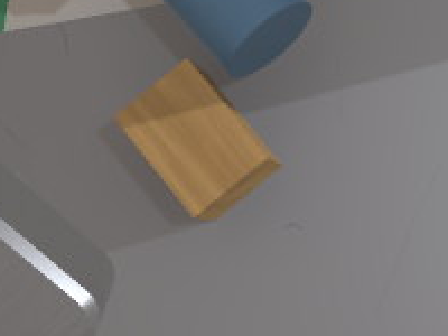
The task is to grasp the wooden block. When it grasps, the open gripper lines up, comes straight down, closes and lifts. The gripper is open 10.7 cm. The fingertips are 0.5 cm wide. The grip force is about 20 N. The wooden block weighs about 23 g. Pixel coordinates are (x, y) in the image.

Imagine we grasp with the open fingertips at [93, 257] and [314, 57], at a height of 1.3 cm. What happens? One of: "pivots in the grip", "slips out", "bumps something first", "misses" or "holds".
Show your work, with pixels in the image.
Way in: clear.
The fingers overlap it by 1.2 cm from their tips.
Width at the pads: 3.2 cm
Once gripped, the pads press on it head-on.
Weight: about 23 g
Center of mass: [201, 142], 0.5 cm horizontally from the middle of where it's gripped
The pads can hold that.
Answer: holds
